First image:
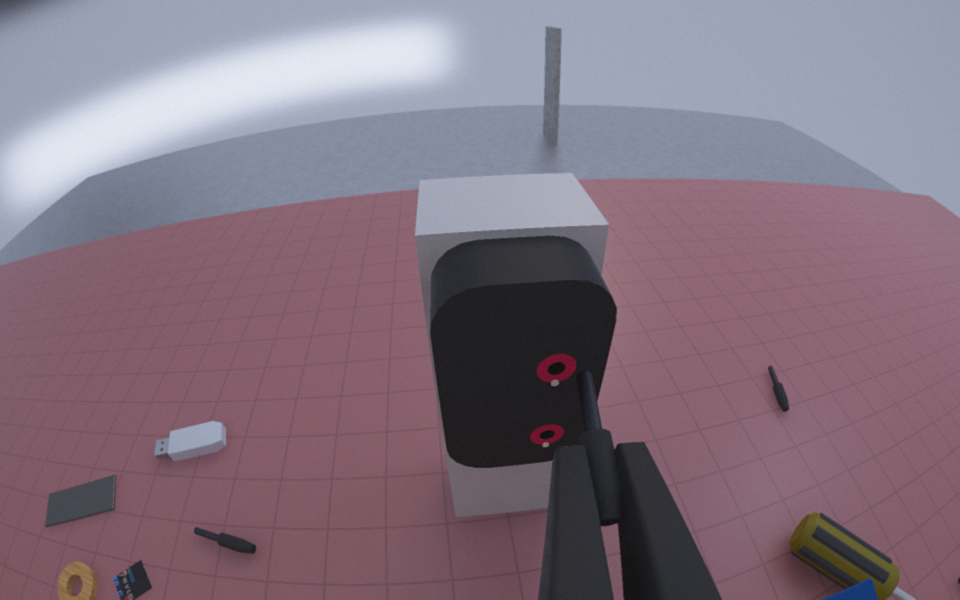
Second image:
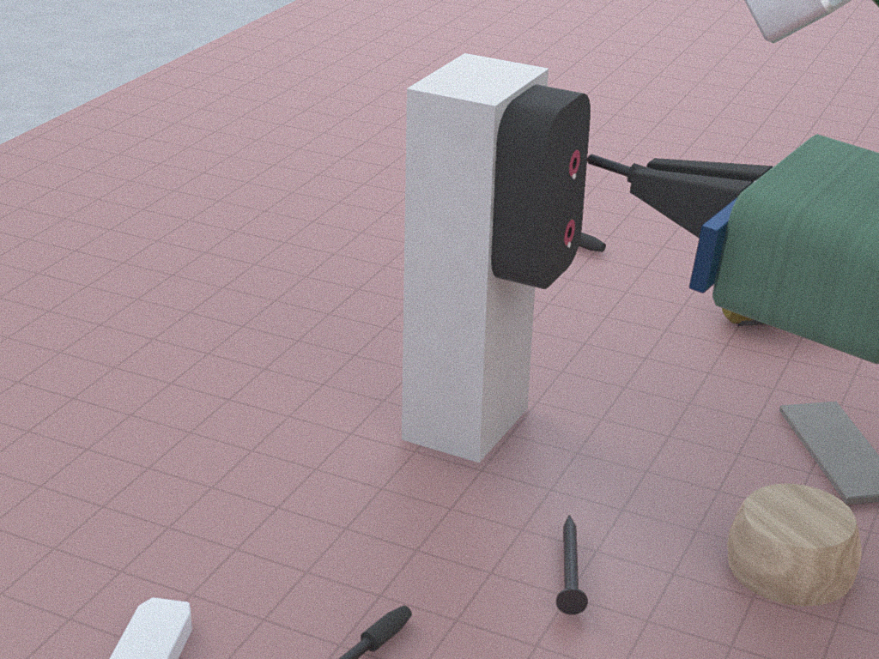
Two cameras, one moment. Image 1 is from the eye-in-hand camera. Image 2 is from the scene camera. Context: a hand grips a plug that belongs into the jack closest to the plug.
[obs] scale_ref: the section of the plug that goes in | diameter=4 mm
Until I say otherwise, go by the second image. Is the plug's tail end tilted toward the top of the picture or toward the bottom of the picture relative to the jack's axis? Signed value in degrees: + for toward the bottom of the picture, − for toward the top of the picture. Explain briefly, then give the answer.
Tip at [588, 158]
10 mm back along its center line: [612, 166]
If it were straight, that would be at [613, 163]
The difference has a component of 3.0 px toward the bottom of the picture
At about 2.7 px/mm, that's 3.0 / 2.7 = 1.1 mm
Its tail end leans asin(1.1 / 10) = 6° that way, so its tip points toward the top of the picture
Final answer: 6
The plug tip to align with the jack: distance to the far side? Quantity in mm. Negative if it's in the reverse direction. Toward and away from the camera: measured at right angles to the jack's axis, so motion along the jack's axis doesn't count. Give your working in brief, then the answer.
The second image: tip at [588, 158], jack at [574, 163]
The first image: tip at [583, 374], jack at [556, 368]
Let g be the gap along the axis, d the offset away from the second image's camera, and s the offset downward in the second image
s ≈ -2.8 mm
In the second image it looks 4.8 mm out along the axis: 0.94 g + 0.33 d = 4.8
In the first image it looks 6.0 mm across the axis (right is positive): 0.77 d - 0.64 s = 6.0
Solving: g = 3.2 mm, d = 5.5 mm
Final answer: -5.5
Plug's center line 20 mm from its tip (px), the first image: [596, 445]
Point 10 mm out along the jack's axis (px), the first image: [565, 399]
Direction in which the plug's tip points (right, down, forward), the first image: [0.00, -0.67, 0.74]
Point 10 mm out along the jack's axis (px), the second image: [599, 168]
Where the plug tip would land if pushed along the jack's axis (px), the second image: [580, 156]
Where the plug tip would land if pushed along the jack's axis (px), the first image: [580, 364]
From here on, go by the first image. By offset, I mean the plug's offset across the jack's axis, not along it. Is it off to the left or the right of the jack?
right
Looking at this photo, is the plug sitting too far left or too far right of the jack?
It's sitting too far right.
